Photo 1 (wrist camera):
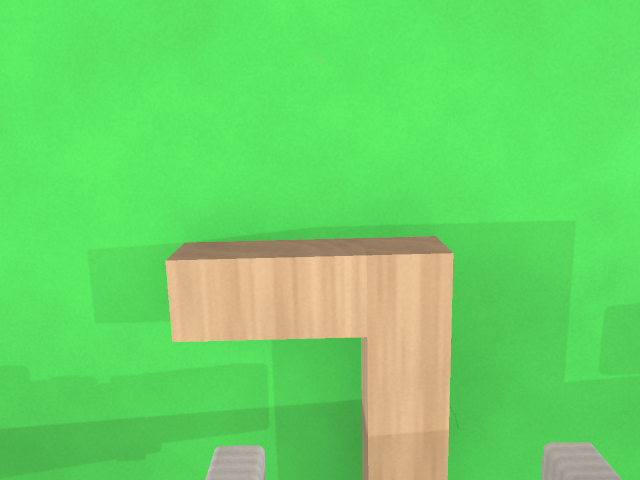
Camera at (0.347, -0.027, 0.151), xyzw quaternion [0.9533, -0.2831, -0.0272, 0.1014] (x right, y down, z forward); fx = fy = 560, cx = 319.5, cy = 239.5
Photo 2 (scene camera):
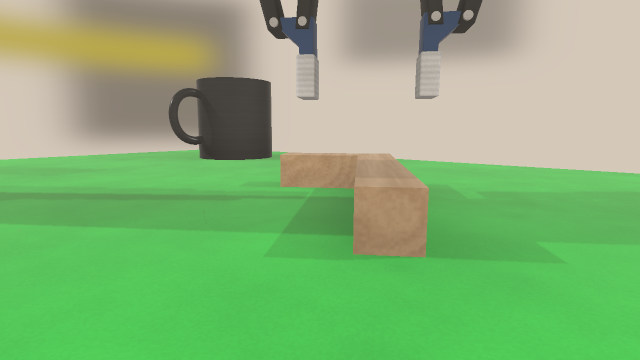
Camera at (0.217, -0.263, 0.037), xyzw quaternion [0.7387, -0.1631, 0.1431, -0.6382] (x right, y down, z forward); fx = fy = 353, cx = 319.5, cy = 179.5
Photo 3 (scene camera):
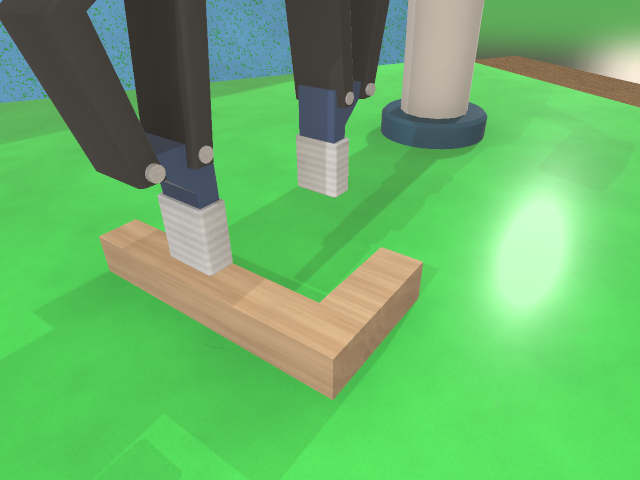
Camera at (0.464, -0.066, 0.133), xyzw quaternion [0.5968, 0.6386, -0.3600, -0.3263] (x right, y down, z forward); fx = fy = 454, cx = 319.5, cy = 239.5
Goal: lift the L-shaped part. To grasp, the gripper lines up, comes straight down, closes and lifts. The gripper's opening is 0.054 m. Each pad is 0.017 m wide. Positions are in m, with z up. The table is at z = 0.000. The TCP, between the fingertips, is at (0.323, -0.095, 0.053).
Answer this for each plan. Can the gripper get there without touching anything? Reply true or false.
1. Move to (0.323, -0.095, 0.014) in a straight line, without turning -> true
